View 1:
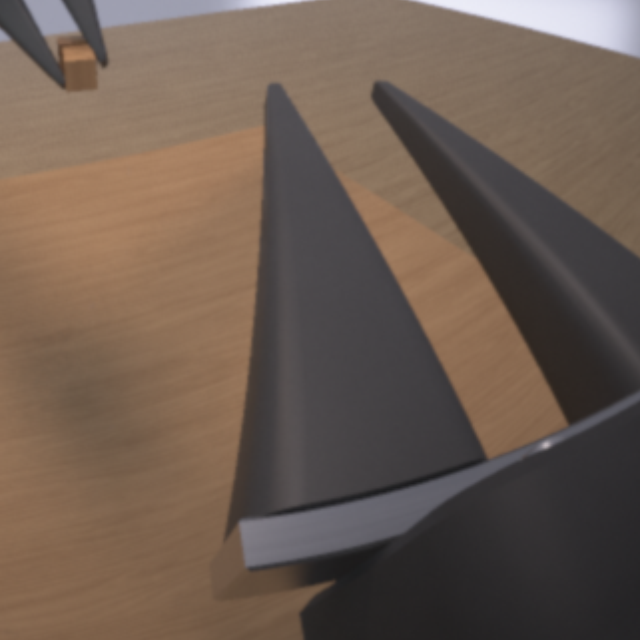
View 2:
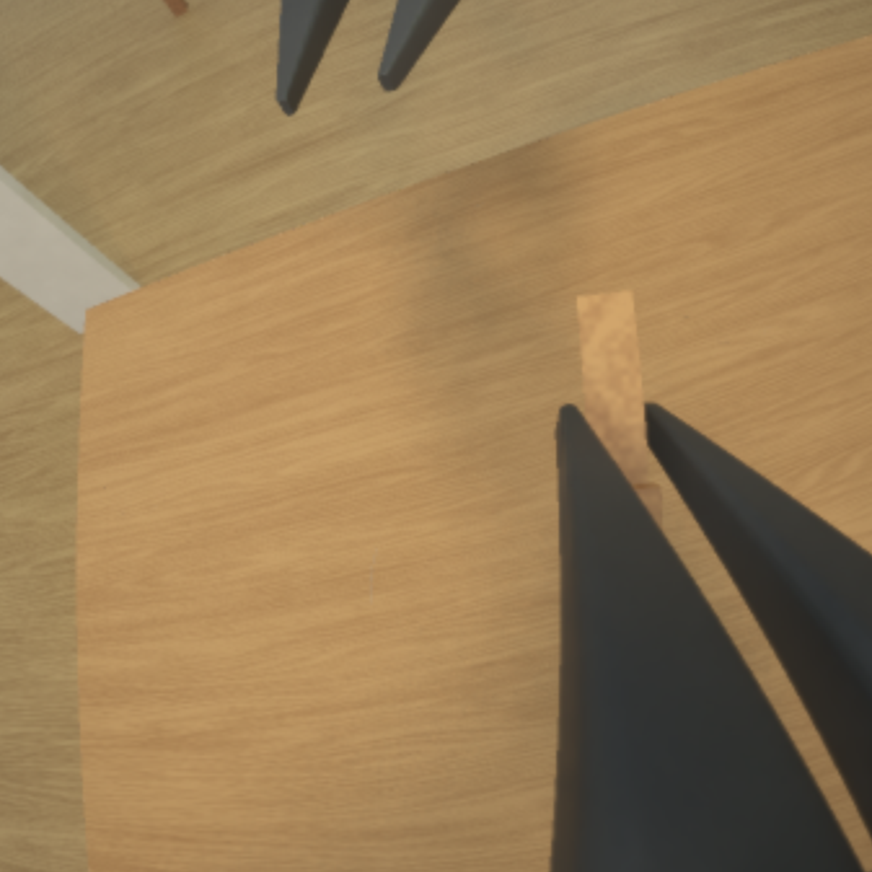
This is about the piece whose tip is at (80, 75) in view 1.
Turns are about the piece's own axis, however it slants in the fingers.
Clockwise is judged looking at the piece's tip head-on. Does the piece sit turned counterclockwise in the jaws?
No

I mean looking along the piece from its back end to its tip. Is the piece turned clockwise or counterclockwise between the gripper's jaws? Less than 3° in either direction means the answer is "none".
Counterclockwise

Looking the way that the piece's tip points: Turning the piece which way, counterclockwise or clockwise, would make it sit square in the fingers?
Clockwise

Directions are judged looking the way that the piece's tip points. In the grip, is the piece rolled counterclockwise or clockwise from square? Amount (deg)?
Counterclockwise, 25°
